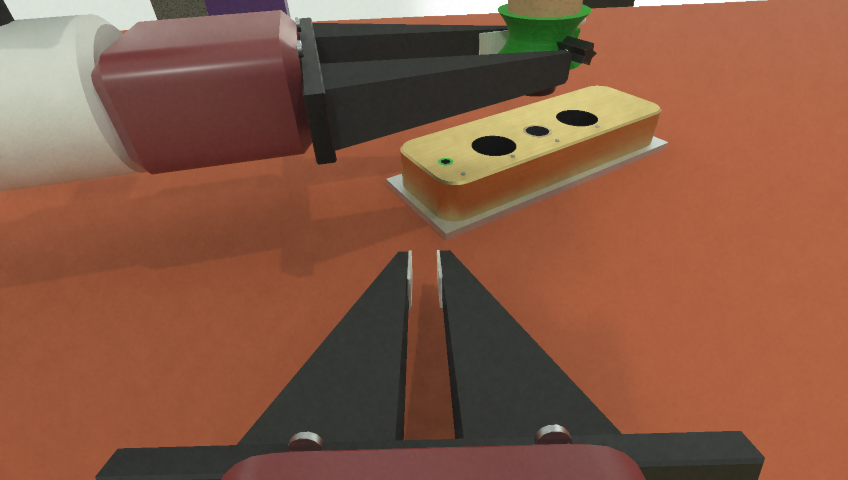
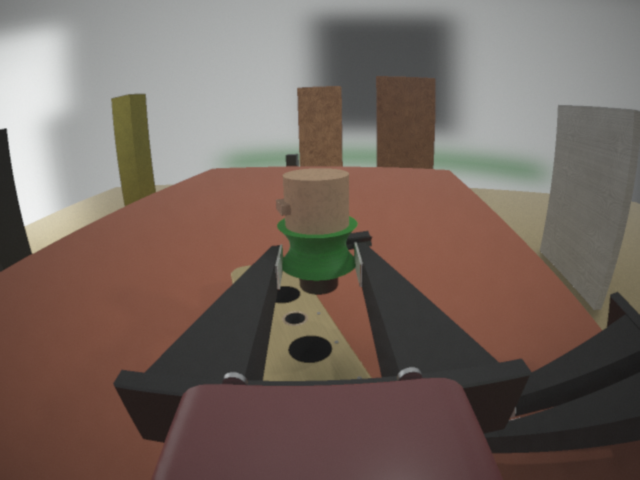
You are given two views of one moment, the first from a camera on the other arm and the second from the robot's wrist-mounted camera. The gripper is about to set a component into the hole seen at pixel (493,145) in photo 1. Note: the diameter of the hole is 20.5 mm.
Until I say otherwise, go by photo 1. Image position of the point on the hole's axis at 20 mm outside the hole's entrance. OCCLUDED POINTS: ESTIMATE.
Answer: (497, 102)
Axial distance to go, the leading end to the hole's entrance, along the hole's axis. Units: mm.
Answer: 26 mm
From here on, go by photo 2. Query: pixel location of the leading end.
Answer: (319, 285)
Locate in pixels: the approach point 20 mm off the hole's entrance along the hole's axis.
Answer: (308, 313)
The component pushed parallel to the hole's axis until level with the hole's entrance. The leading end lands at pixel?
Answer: (320, 330)
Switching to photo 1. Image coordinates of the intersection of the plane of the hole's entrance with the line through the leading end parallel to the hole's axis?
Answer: (526, 146)
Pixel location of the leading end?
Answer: (533, 89)
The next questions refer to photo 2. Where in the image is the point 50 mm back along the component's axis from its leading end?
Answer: (315, 177)
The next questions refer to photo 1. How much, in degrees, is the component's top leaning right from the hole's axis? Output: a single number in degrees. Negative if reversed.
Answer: 0
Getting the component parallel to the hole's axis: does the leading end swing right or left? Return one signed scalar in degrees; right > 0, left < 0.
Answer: 0
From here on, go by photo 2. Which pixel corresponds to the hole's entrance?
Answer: (310, 348)
